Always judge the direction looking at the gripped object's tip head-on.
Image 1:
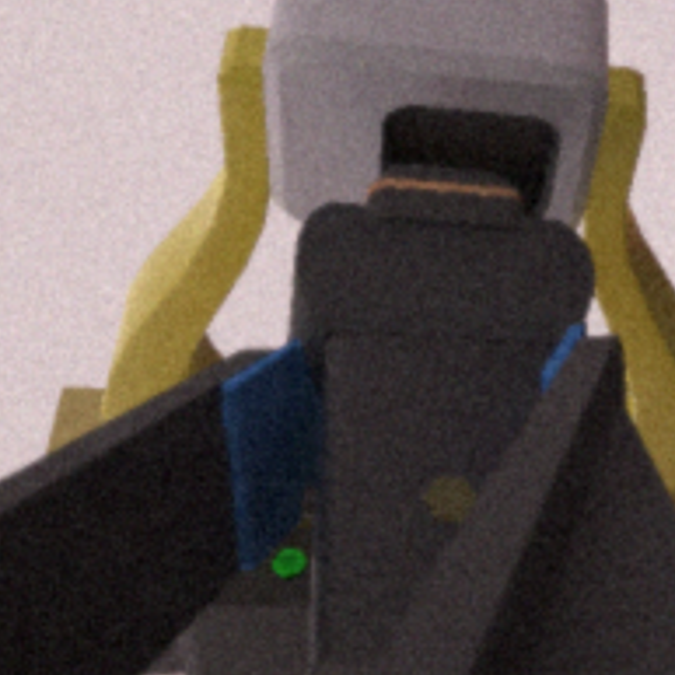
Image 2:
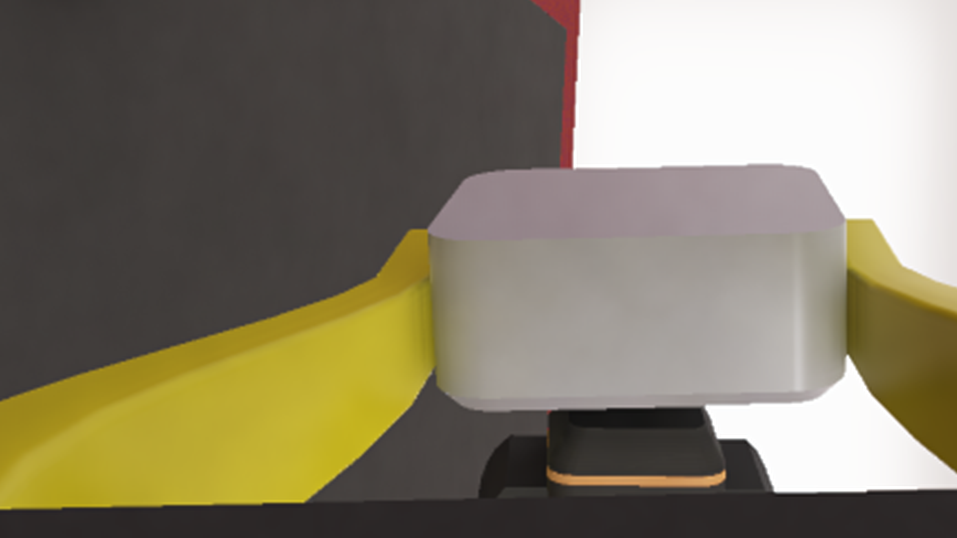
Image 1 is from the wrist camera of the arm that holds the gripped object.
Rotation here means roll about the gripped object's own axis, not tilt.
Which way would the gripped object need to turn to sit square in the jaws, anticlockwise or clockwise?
Clockwise

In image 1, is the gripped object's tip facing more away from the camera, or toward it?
Away

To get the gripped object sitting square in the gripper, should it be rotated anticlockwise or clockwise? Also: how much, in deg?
Clockwise, 19°
